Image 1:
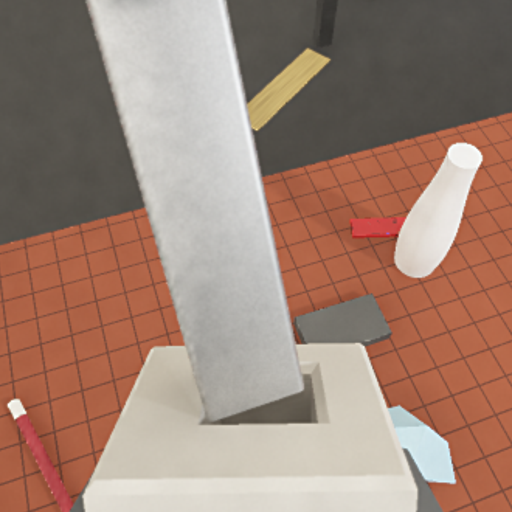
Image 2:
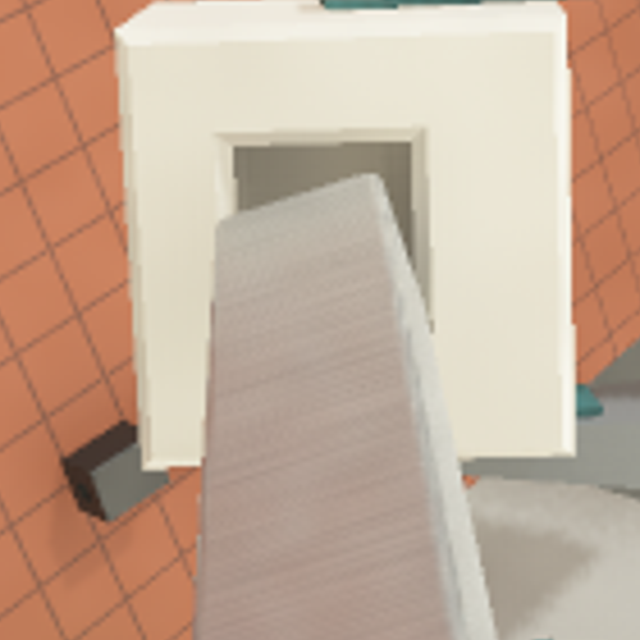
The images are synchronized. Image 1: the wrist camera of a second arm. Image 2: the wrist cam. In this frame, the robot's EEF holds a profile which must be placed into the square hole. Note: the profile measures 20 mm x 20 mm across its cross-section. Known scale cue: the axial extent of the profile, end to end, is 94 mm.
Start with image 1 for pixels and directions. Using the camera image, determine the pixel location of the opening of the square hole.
(264,390)

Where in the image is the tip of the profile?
(246,380)

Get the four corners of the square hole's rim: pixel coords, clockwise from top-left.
(219,367), (310,365), (318,417), (209,419)

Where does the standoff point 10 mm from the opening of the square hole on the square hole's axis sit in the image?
(263,346)

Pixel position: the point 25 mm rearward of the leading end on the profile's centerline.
(219,271)

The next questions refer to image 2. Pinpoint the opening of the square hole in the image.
(324,234)

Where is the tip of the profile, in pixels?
(321,270)

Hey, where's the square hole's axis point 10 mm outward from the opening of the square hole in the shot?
(320,256)

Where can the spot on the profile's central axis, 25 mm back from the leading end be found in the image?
(331,376)

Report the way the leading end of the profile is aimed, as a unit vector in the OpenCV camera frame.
[-0.08, -0.32, 0.94]

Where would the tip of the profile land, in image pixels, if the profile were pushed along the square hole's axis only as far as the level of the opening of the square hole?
(322,265)

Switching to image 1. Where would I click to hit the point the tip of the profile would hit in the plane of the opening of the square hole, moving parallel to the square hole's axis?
(246,389)

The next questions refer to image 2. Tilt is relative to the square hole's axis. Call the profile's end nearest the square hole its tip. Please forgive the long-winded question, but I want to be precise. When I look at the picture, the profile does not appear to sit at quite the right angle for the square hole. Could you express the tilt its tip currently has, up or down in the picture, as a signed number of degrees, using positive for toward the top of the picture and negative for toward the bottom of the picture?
+10°

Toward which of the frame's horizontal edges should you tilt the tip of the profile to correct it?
Toward the bottom edge

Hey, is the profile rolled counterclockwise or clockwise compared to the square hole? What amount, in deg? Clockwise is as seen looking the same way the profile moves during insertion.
16° counterclockwise

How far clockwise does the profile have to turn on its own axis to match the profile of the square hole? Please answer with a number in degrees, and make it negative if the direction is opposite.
16

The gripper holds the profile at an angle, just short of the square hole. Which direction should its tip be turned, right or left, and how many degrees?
Right, 5 degrees

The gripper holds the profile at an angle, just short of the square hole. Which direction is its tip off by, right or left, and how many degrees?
Left, 5 degrees

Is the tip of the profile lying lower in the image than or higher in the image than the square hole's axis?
Lower

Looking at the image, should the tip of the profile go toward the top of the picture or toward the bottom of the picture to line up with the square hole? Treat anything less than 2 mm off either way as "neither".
Up

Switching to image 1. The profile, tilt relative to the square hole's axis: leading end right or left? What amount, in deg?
10° right

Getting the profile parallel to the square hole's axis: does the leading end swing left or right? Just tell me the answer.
Left
